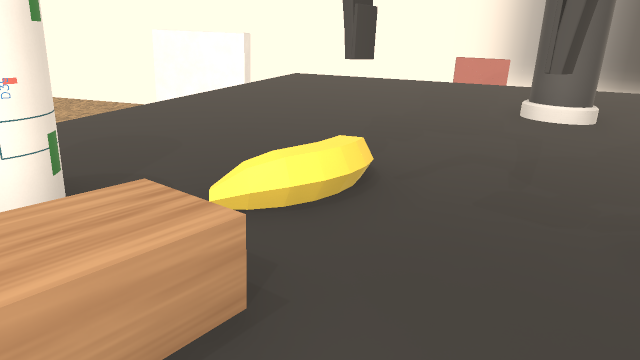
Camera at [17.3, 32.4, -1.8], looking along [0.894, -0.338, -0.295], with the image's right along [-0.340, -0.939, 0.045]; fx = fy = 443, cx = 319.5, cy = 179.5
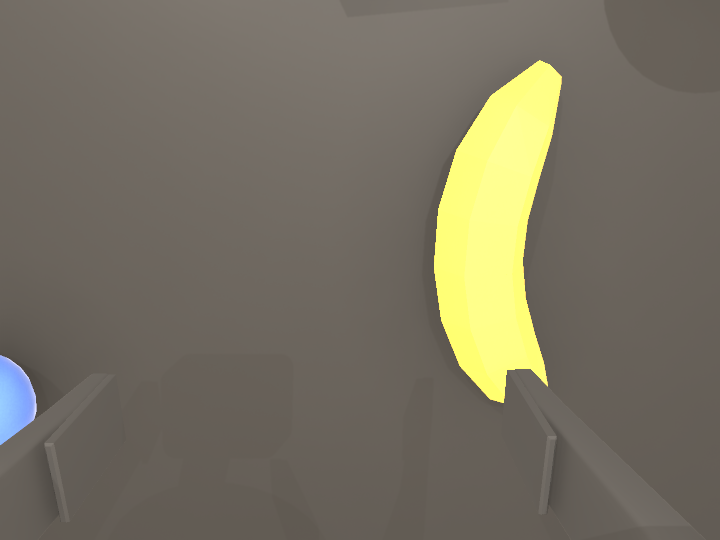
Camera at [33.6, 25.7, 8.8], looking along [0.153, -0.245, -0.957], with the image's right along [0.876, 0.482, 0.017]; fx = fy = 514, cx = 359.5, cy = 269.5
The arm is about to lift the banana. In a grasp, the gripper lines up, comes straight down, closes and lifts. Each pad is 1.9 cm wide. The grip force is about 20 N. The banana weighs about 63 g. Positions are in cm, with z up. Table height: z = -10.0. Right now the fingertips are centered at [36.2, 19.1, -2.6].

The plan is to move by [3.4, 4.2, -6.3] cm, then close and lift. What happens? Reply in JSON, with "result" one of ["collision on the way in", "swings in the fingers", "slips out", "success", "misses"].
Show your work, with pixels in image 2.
Open fingertips: [329, 260] and [594, 258]
Their height above the table: 1.1 cm
Way in: clear.
The fingers overlap it by 1.7 cm from their tips.
Width at the pads: 3.2 cm
Once gripped, the pads press on it head-on.
Weight: about 63 g
Center of mass: [494, 262], 0.6 cm horizontally from the middle of where it's gripped
The pads can hold that.
Answer: {"result": "success"}
